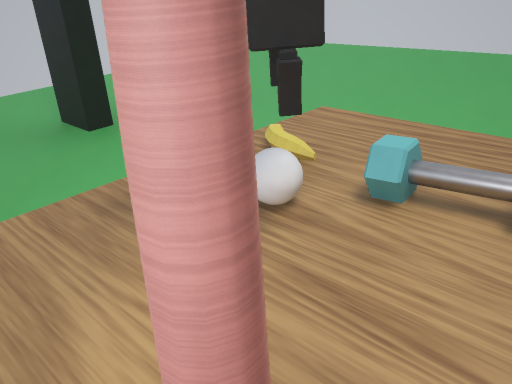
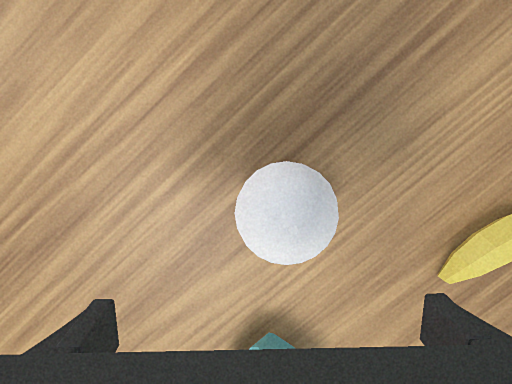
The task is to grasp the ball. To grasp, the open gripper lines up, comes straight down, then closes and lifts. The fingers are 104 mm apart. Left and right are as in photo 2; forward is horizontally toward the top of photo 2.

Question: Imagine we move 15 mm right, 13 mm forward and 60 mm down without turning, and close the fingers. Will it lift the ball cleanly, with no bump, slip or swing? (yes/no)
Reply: no

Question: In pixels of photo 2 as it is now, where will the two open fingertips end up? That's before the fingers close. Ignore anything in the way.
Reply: [188, 226] and [395, 223]

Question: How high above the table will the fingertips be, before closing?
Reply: 50 mm

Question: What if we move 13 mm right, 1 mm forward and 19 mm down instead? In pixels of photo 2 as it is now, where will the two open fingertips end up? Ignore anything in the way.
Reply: [168, 291] and [431, 287]
